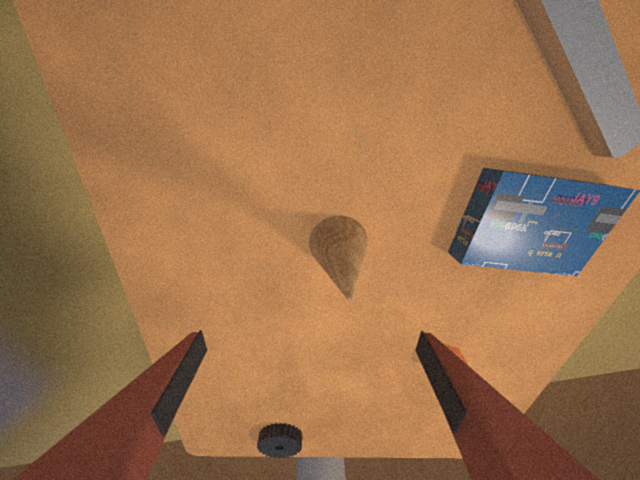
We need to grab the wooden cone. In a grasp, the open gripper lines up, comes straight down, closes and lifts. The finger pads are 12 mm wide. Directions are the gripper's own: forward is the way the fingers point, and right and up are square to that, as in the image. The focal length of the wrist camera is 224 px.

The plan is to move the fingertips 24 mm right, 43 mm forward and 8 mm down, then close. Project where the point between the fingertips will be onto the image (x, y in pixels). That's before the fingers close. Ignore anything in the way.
(352, 291)

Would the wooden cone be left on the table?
Yes

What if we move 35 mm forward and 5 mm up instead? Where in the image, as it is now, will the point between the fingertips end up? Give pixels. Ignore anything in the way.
(313, 282)

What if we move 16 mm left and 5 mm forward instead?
(276, 331)
